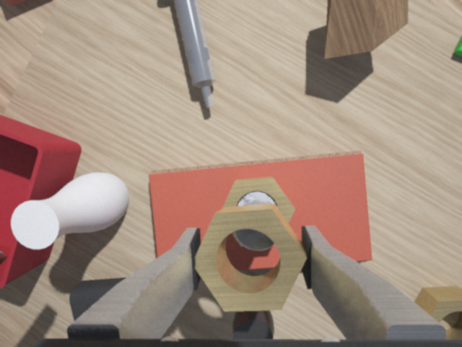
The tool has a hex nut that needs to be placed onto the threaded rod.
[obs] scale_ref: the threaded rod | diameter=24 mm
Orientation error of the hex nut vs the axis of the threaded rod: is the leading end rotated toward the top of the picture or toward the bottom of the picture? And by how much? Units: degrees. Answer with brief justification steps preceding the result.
Leading end at (253, 248)
20 mm back along its center line: (247, 260)
If it were straight, that would be at (253, 261)
The difference has a component of 0.3 px toward the top of the picture
At about 2.58 px/mm, that's 0.3 / 2.58 = 0.1 mm
Its rear end leans asin(0.1 / 20) = 0° that way
So: 0°

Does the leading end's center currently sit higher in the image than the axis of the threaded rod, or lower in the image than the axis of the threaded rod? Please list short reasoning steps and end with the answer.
Leading end at (253, 248), threaded rod at (258, 225)
Gap along the axis ≈ 2.8 mm
Pushed straight on, it lands at (253, 246)
Its miss has a component of 21.0 px toward the bottom of the picture
Scale that way ≈ 2.2 px/mm
Offset = 21.0 / 2.2 = 9.5 mm
So: lower
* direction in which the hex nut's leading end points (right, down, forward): [0.17, -0.03, 0.99]
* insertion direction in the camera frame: [0.07, -0.03, 1.00]
